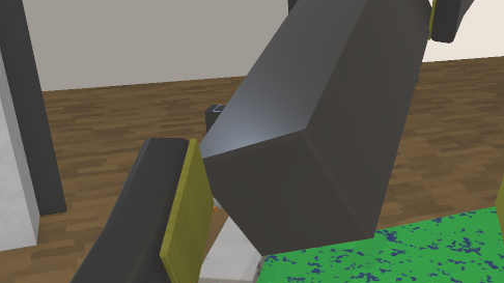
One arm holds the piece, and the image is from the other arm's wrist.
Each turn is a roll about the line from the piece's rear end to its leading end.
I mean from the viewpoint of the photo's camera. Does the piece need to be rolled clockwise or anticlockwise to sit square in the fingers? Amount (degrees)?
29° clockwise

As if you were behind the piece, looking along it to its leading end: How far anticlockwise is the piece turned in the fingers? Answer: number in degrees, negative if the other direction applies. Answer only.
-29
